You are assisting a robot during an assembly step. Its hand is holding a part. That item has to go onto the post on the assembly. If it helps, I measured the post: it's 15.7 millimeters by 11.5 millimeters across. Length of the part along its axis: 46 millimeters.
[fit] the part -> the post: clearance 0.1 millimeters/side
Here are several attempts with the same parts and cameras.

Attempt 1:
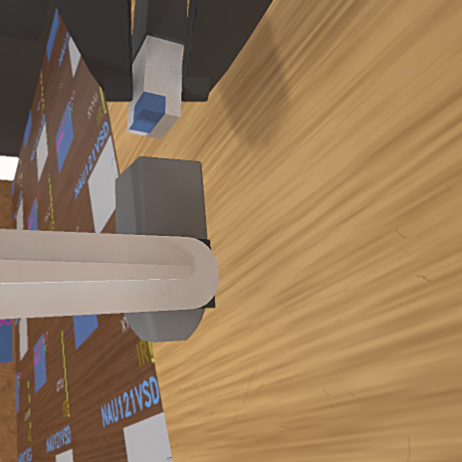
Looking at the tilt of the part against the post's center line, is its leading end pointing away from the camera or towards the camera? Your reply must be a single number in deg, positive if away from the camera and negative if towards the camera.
-4
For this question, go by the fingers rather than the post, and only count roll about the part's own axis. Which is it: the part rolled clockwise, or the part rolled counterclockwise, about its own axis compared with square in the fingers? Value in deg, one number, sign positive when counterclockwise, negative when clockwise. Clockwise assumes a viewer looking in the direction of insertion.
+3
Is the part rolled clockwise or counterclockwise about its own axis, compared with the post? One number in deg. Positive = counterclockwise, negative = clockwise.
-2
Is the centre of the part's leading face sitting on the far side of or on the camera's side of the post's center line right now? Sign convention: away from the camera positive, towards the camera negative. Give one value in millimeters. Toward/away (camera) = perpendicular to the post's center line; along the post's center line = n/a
+0.4
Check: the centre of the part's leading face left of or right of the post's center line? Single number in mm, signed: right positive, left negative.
+1.8
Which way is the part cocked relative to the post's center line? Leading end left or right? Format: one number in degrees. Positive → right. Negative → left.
-6
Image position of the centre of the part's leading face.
(155,171)
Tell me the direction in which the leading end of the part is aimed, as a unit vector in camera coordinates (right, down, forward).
[-0.03, -0.96, 0.28]

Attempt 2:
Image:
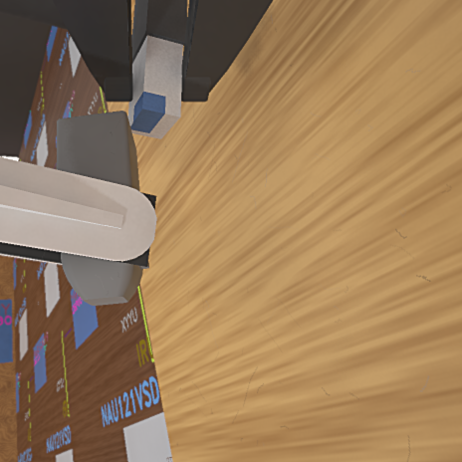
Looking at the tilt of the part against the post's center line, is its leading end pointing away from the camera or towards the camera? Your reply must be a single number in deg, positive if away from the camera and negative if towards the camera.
+5
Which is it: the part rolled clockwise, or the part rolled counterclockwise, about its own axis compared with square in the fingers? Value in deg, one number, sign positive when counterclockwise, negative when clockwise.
+24
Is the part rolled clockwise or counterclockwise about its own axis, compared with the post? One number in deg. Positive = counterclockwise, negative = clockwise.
+25
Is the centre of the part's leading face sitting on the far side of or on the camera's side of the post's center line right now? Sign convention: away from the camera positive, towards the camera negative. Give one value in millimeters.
-3.9
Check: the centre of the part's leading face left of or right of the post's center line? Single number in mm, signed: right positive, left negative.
-15.0
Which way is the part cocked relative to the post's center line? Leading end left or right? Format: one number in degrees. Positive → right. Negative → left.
-8
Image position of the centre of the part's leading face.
(99,136)
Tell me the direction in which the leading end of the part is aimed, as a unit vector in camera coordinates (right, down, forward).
[-0.07, -0.91, 0.40]

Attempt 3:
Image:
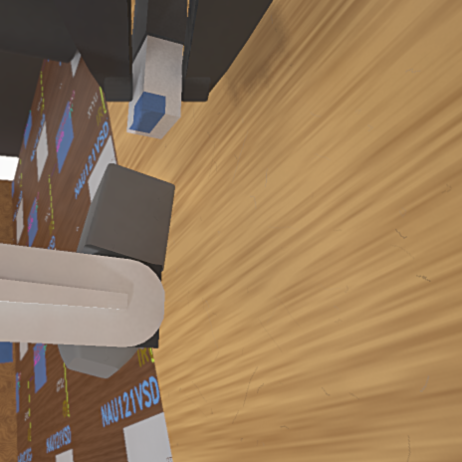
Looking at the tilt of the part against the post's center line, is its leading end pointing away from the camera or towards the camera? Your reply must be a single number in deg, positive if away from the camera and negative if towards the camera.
+19
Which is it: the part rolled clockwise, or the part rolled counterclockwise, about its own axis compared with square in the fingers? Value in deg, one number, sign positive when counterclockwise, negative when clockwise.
+3
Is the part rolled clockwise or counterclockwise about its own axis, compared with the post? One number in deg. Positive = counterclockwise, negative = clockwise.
+1
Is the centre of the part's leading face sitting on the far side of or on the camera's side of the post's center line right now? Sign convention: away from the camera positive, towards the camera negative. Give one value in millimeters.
-1.5
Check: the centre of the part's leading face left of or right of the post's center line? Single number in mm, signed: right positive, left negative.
-5.0
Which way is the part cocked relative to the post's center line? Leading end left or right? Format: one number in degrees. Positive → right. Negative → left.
+6
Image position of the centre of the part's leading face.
(130,196)
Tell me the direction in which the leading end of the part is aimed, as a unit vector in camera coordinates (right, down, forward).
[0.16, -0.77, 0.62]

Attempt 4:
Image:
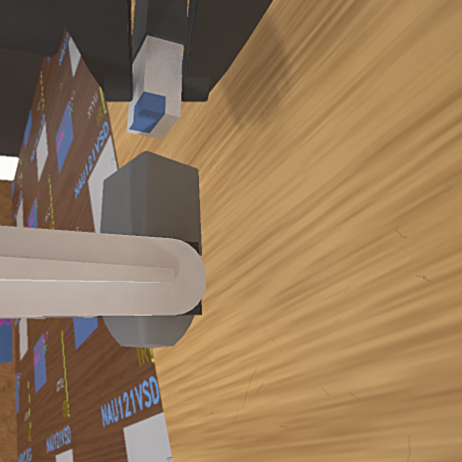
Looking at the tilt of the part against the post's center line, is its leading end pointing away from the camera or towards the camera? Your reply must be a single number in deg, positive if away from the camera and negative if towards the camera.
+6
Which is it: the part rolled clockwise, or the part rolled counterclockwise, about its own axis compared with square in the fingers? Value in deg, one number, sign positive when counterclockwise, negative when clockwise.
-13
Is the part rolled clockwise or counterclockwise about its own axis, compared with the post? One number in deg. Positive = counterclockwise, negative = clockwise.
-15
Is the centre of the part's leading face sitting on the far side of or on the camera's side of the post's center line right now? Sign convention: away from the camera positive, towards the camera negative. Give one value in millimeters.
-0.1
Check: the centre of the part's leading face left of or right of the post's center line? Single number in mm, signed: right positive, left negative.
0.0
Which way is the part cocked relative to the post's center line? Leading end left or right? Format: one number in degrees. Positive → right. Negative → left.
-2
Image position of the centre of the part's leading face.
(149,175)
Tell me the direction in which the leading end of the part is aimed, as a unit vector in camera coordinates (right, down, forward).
[0.02, -0.90, 0.43]

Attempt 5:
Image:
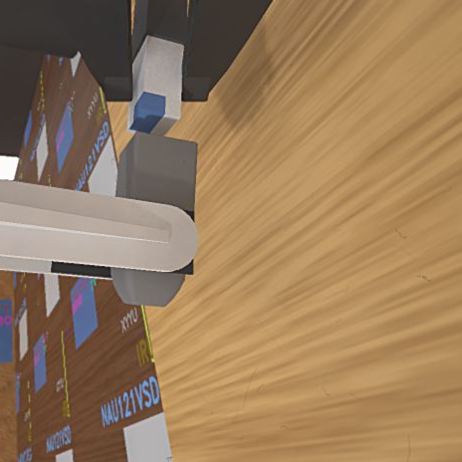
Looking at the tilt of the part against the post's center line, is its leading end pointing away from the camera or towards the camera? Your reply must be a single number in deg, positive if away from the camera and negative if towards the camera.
-5
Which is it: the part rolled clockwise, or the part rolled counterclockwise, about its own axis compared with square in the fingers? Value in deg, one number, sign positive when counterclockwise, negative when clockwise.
0
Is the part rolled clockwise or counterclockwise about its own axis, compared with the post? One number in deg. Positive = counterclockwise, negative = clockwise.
+2
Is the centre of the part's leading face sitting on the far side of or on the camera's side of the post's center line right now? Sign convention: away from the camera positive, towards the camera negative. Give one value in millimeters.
+4.2
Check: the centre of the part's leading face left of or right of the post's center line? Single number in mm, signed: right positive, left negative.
+1.6
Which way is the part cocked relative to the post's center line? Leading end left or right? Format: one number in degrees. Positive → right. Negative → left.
+1
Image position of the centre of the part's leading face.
(156,149)
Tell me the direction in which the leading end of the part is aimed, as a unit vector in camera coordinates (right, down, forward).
[0.08, -0.96, 0.26]

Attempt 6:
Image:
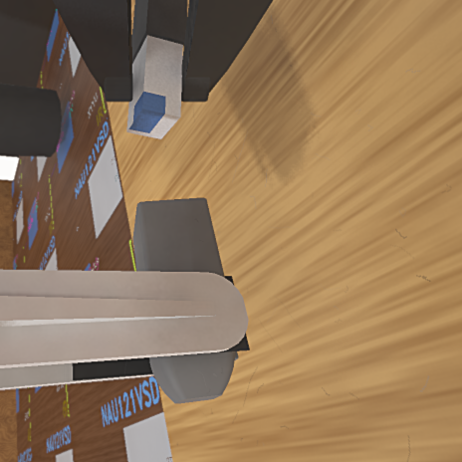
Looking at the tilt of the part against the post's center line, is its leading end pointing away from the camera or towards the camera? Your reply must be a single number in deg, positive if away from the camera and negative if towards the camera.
+12
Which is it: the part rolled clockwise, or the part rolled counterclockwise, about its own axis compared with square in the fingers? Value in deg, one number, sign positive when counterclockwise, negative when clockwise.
+14
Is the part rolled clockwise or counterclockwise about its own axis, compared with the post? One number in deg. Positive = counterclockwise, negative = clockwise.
+14
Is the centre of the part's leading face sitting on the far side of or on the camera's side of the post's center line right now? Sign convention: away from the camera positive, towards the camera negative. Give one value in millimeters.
+2.9
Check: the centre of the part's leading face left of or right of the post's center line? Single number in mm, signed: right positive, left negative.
+5.7
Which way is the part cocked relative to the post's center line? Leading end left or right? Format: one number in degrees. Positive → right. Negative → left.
-10
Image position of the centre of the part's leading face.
(167,219)
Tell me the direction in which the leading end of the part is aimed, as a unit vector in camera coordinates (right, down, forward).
[-0.11, -0.84, 0.53]

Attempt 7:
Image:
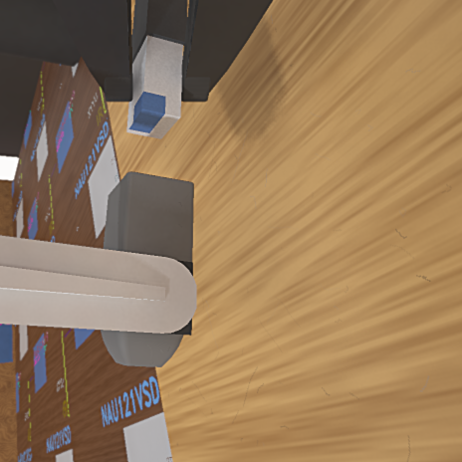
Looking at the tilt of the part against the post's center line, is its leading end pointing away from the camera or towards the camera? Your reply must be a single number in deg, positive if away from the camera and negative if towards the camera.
0
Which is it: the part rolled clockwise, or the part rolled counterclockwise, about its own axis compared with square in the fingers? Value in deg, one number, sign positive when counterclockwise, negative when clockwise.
0
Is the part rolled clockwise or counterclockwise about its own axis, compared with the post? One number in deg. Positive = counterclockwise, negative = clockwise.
0
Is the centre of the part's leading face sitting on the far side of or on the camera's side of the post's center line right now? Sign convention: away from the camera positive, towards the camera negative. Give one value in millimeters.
0.0
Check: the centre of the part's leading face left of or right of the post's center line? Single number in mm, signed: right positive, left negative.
0.0
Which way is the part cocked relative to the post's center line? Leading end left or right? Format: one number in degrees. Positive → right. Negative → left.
0
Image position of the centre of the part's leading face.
(148,189)
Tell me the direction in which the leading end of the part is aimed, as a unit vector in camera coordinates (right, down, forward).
[0.06, -0.94, 0.34]

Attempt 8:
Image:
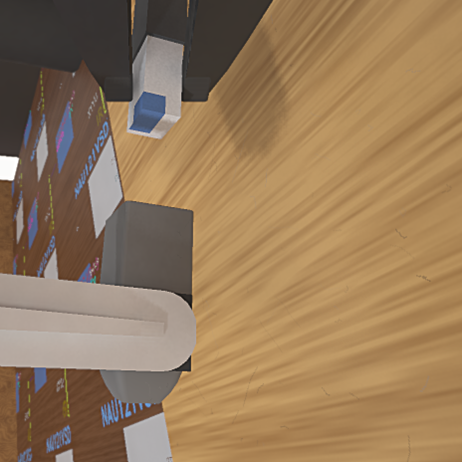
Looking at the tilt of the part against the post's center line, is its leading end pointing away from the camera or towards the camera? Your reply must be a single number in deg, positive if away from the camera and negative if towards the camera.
0
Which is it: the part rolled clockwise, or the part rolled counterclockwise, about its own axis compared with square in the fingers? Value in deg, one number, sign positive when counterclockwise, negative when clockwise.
0
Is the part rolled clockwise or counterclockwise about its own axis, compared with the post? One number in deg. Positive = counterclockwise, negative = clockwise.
0
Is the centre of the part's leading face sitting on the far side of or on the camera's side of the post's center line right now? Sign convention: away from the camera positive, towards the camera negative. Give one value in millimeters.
0.0
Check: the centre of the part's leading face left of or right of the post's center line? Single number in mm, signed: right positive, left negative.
0.0
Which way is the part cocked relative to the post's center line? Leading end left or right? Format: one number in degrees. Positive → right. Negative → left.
0
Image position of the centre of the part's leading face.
(147,215)
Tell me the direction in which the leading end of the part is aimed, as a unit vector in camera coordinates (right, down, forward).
[0.06, -0.94, 0.34]
